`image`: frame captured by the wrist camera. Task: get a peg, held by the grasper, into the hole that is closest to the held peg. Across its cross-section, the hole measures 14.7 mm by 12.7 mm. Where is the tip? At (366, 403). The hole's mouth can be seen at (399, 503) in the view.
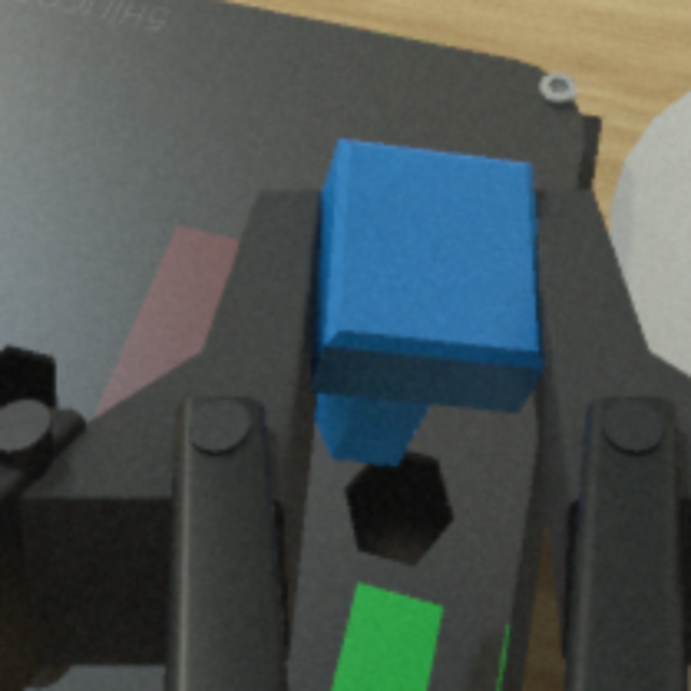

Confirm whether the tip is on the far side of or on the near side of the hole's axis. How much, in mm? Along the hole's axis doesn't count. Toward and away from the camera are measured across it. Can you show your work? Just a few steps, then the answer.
Tip at (366, 403), hole at (399, 503)
Gap along the axis ≈ 32.1 mm
Pushed straight in, it lands at (370, 523)
Its miss has a component of 18.9 px to the near side
Scale that way ≈ 8.83 px/mm
Offset = 18.9 / 8.83 = 2.1 mm
=> near side, 2.1 mm

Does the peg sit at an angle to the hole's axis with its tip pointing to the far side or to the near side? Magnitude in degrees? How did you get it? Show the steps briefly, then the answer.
Tip at (366, 403)
30 mm back along its center line: (425, 273)
If it were straight, that would be at (360, 255)
The difference has a component of 16.4 px to the near side
At about 9.98 px/mm, that's 16.4 / 9.98 = 1.6 mm
Its tail end leans asin(1.6 / 30) = 3° that way, so its tip points to the far side
=> far side, 3°

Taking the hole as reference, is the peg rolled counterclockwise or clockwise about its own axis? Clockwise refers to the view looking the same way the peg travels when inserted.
counterclockwise
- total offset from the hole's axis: 4.2 mm
